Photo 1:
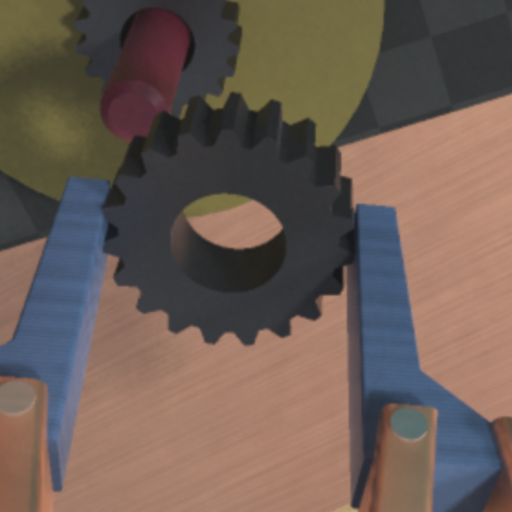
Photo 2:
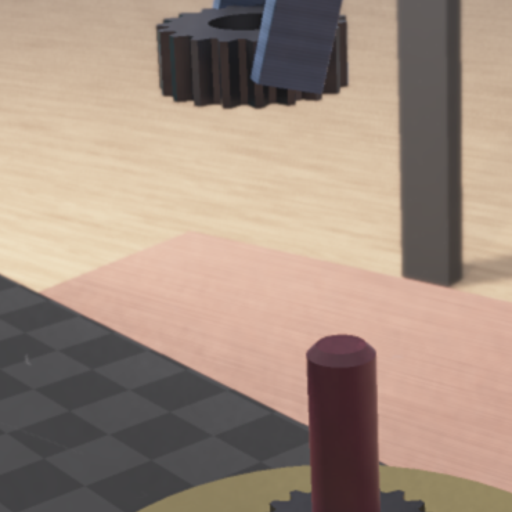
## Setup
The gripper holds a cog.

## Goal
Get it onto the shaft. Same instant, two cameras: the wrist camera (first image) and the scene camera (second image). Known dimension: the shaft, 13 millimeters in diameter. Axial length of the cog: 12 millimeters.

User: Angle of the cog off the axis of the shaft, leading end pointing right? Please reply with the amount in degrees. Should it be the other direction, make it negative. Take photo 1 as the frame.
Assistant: 1
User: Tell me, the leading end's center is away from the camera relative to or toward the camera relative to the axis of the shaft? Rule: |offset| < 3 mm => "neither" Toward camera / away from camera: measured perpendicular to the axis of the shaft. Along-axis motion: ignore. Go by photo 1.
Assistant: toward
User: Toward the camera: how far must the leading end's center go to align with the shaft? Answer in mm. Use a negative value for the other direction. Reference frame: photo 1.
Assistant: -13
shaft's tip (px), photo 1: [132, 116]
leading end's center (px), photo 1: [236, 202]
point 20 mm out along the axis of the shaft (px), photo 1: [116, 165]
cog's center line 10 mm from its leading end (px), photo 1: [230, 236]
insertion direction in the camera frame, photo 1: [-0.04, -0.54, 0.84]
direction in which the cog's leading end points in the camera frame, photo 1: [-0.01, -0.54, 0.84]
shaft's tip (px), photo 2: [340, 344]
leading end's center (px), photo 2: [254, 85]
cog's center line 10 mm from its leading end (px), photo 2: [252, 33]
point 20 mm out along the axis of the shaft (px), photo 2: [337, 241]
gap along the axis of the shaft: 45 mm
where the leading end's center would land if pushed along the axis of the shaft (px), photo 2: [264, 309]
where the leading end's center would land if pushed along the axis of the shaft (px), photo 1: [250, 83]
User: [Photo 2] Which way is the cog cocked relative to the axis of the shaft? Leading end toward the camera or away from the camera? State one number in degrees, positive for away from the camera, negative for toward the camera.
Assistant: 1
